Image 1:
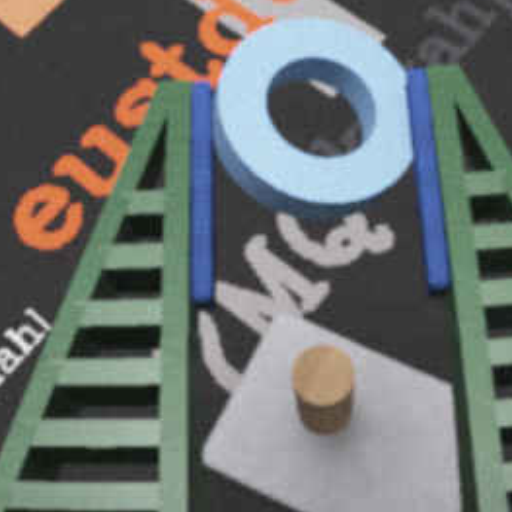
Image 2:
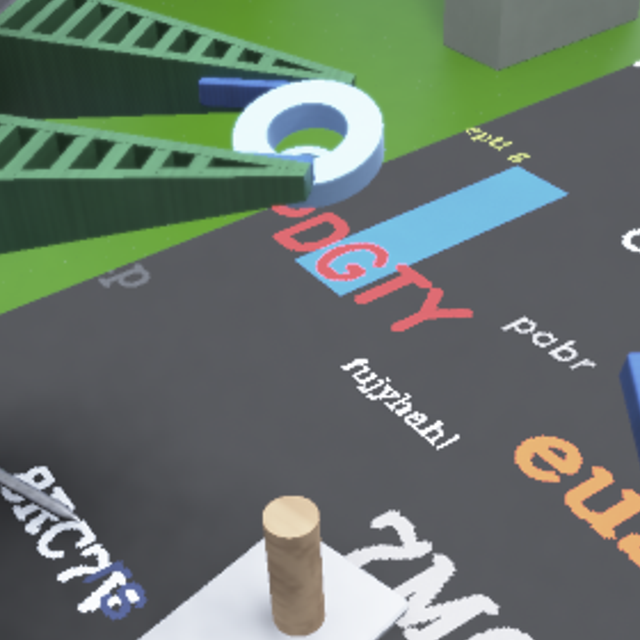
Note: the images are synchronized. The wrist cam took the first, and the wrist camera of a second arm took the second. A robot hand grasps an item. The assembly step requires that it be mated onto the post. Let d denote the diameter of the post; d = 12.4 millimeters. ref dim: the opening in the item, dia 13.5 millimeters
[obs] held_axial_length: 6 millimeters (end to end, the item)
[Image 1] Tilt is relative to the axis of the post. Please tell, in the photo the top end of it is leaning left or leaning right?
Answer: right
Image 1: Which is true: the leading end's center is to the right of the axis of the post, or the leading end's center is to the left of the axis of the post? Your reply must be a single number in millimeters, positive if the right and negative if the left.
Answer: 0
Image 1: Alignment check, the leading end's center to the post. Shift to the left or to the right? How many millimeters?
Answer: 0 mm
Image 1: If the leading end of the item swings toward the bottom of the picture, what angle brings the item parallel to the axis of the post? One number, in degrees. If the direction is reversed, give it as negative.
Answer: -0.4
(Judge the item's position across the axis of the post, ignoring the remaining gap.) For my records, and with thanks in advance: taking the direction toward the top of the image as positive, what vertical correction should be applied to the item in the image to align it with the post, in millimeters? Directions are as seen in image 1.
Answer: -9 mm
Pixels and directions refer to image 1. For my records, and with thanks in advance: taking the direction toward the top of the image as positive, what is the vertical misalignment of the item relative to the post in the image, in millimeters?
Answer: +9 mm
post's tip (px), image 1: [323, 374]
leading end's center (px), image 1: [309, 128]
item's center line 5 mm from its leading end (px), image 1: [320, 108]
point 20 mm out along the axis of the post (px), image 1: [321, 348]
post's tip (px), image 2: [290, 516]
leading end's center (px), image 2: [311, 156]
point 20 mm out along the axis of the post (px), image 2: [285, 449]
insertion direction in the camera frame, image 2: [0.07, 0.79, 0.61]
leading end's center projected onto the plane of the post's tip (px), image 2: [330, 523]
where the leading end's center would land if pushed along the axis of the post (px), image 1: [321, 331]
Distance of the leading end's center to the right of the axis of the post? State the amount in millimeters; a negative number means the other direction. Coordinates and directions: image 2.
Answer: +9
